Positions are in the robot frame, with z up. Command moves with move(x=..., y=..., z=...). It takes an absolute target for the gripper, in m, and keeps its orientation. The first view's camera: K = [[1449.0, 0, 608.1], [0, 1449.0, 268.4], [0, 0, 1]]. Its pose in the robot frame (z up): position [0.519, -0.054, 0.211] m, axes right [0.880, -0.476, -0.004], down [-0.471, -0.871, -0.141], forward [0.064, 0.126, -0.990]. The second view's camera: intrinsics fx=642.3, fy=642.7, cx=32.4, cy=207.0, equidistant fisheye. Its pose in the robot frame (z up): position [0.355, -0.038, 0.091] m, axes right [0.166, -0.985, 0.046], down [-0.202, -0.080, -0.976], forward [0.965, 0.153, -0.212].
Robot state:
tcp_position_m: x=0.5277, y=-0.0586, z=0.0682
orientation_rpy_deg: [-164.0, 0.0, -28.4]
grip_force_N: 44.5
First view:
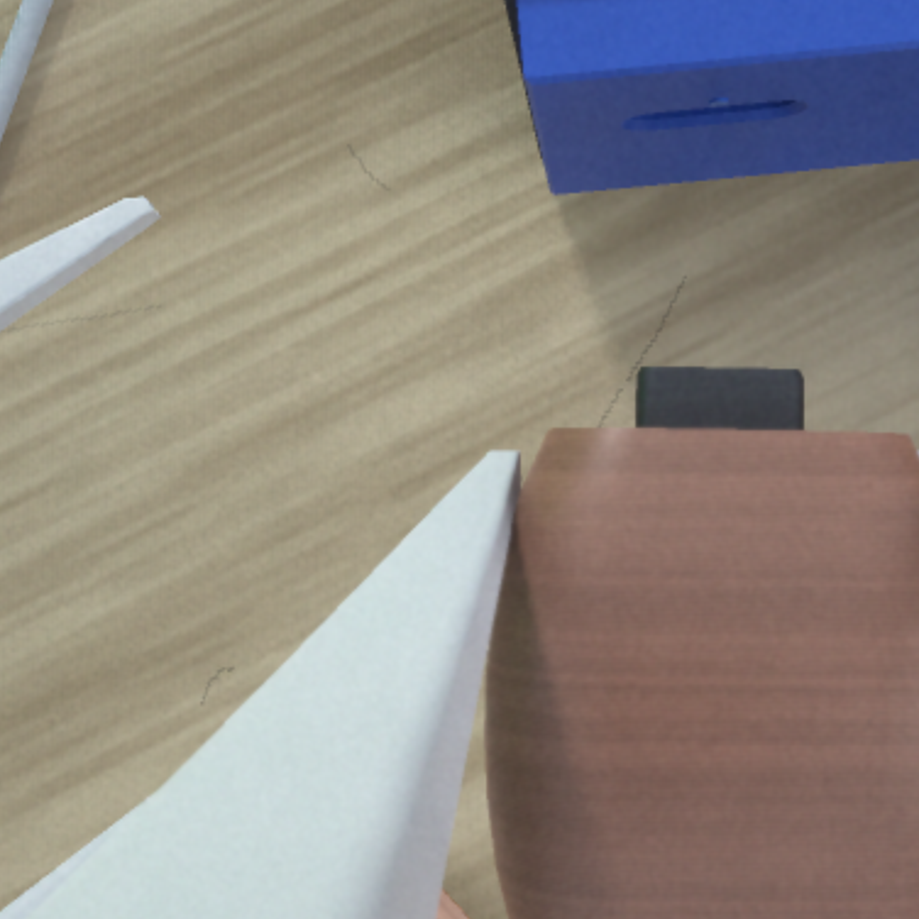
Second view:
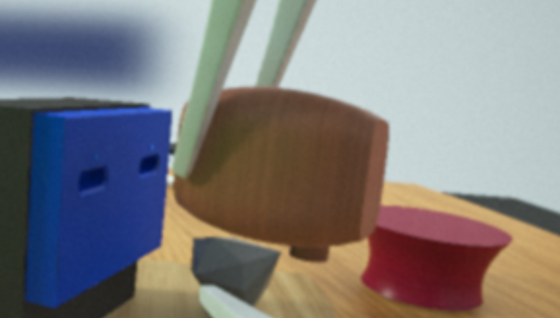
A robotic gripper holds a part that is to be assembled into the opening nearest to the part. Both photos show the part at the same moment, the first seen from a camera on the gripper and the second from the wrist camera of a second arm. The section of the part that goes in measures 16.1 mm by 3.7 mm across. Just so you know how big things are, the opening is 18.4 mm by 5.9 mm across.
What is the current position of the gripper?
x=0.5277, y=-0.0586, z=0.0682
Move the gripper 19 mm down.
move(x=0.5277, y=-0.0586, z=0.0492)
